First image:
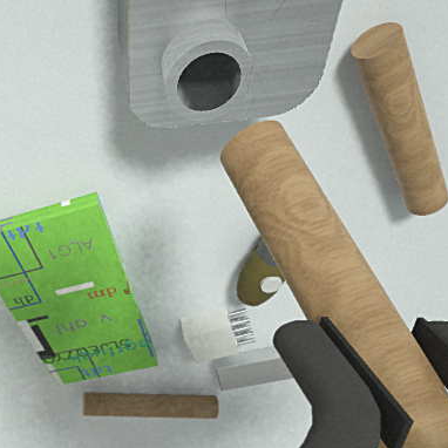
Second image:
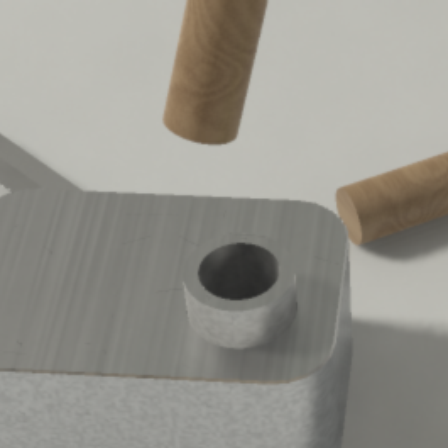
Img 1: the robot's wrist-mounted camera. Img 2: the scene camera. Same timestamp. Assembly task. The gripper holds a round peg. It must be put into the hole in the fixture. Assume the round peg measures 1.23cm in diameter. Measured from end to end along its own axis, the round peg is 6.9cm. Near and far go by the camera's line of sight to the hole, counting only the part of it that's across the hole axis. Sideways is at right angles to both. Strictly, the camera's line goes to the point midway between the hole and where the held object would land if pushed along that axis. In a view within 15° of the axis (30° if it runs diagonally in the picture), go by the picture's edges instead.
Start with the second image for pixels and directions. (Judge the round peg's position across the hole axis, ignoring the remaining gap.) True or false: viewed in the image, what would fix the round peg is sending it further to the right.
True

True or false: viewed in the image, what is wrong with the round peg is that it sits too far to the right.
False

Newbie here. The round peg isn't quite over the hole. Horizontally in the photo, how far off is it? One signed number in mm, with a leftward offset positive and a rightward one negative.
+3.9 mm

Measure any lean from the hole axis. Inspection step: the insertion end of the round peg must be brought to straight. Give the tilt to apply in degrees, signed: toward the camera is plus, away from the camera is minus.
-13°

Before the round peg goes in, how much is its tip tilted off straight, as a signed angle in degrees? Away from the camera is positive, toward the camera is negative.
-13°

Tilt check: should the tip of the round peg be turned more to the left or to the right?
right

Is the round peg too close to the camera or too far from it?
Too far
